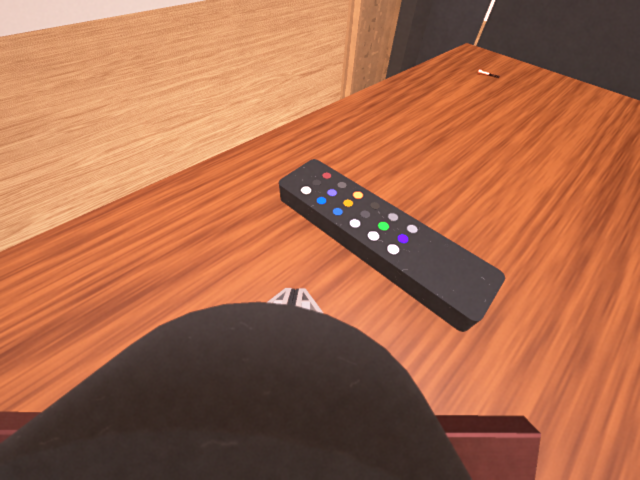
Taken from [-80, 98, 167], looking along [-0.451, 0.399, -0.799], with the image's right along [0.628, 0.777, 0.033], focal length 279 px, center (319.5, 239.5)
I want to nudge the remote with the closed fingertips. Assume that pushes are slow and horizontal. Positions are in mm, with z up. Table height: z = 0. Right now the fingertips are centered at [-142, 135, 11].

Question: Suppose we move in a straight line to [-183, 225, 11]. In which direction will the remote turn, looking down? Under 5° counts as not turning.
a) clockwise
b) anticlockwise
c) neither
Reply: a

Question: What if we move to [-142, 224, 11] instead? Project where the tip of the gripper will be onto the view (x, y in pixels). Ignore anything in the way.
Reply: [394, 230]

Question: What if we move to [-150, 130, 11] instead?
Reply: [280, 294]
